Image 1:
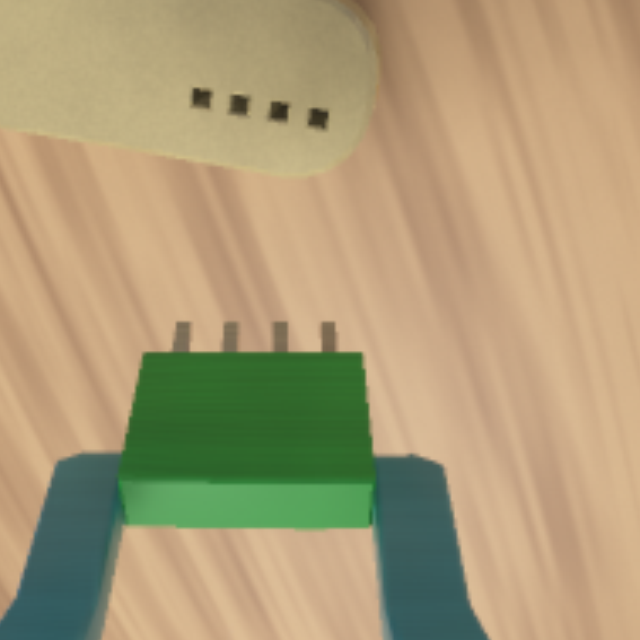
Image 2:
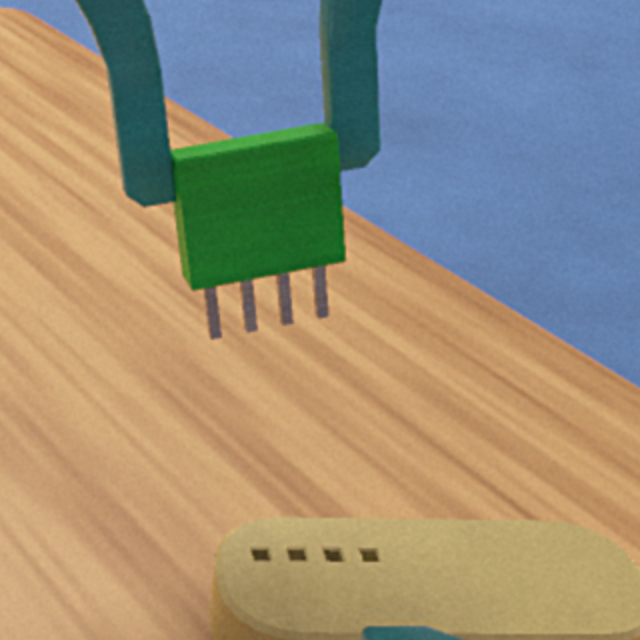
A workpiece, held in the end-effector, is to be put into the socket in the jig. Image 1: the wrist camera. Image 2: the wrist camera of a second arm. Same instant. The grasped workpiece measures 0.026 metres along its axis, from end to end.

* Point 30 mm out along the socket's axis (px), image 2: (348, 372)
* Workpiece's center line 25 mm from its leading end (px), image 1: (247, 496)
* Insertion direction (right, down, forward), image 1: [0.18, -0.36, 0.91]
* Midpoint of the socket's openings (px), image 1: (259, 108)
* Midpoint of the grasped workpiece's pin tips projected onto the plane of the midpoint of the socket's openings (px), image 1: (294, 245)
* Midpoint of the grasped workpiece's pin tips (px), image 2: (269, 326)

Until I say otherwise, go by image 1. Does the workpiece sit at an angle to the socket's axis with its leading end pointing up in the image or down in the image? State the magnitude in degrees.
Up, 10.4°

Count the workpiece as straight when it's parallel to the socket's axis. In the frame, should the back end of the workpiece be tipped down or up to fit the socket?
up
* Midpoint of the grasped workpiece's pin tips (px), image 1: (255, 327)

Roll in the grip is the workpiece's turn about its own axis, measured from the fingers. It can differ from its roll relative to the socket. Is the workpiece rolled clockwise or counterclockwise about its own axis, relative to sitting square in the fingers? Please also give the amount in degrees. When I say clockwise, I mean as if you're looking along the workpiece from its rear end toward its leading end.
0.0°
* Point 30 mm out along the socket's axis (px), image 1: (200, 168)
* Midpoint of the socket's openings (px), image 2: (315, 554)
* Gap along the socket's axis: 26.1 mm

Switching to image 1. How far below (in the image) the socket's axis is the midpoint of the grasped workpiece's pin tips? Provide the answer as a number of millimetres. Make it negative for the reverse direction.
18.2

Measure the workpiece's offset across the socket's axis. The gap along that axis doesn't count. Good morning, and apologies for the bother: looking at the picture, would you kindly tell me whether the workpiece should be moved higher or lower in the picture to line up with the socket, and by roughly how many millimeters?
Higher, by 18.2 mm

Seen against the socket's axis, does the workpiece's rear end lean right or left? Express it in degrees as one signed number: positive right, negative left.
9.1

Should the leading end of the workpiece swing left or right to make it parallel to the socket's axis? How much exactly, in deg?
Right, 9.1°
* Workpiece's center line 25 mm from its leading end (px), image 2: (252, 149)

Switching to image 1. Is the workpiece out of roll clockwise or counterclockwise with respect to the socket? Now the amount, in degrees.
Counterclockwise, 7.3°
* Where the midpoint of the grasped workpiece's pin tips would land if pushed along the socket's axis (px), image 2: (248, 476)
